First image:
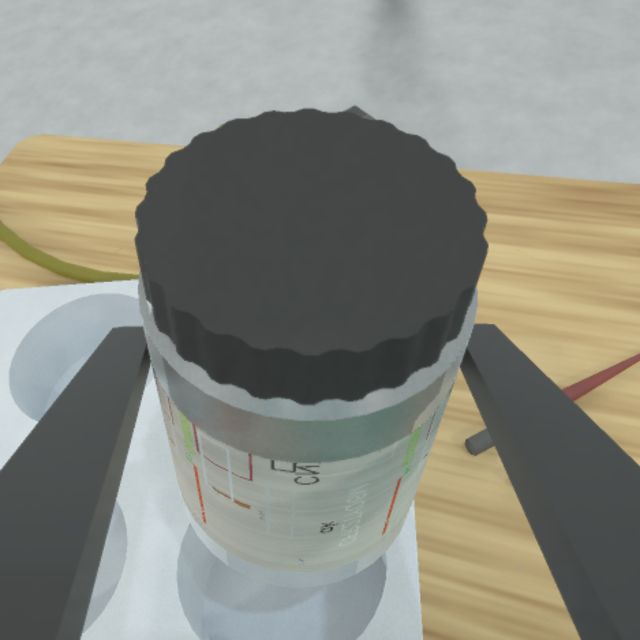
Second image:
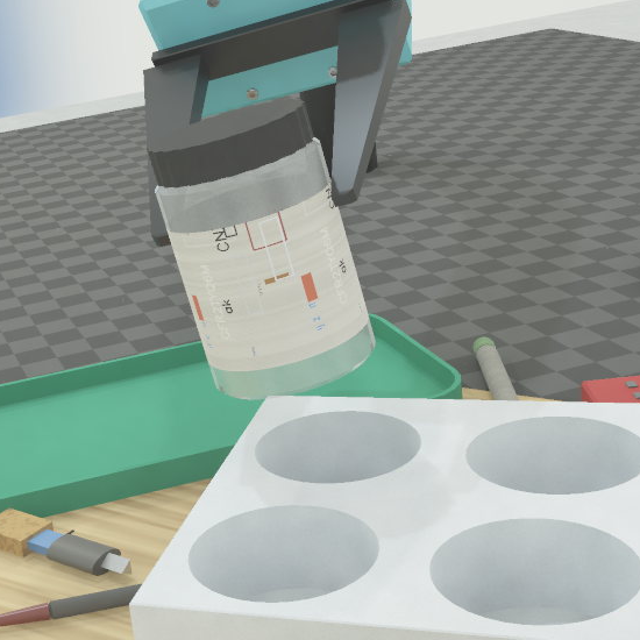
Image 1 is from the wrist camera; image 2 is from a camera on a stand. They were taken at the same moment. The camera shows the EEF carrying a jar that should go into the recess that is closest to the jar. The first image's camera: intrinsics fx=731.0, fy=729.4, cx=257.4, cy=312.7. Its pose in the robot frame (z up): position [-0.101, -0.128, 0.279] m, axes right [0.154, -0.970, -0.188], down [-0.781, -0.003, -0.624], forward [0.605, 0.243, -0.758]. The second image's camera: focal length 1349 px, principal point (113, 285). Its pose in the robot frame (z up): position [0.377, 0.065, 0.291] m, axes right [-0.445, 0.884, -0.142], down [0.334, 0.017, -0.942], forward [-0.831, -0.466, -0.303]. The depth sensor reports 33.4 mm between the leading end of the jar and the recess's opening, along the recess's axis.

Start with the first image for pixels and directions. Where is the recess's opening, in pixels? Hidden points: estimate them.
(279, 559)
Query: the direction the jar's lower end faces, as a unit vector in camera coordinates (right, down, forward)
[0.02, 0.63, 0.78]
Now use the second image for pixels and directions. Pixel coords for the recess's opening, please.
(336, 445)
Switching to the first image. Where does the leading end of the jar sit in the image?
(295, 474)
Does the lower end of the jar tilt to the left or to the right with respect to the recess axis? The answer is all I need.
Left
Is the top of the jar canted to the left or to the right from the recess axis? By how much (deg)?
9° right
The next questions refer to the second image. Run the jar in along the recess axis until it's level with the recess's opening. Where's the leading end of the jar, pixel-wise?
(305, 455)
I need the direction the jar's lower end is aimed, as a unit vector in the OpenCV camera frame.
[0.30, 0.92, 0.24]
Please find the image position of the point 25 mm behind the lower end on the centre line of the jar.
(275, 298)
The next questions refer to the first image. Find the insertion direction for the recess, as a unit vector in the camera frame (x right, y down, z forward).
[0.19, 0.62, 0.76]
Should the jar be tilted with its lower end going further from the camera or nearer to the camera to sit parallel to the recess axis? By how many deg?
4° nearer
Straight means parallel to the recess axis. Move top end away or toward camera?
away
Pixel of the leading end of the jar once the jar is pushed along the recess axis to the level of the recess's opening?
(313, 528)
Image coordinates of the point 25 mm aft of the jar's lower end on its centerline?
(298, 421)
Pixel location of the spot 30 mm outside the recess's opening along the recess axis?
(258, 514)
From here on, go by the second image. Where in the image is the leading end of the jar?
(295, 366)
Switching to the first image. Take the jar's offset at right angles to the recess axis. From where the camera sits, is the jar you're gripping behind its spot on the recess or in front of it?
Behind
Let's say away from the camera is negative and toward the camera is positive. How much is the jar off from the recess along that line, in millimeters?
-5 mm
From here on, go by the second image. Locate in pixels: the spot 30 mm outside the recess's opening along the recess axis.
(329, 366)
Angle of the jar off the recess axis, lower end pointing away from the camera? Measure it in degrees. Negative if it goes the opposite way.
-2
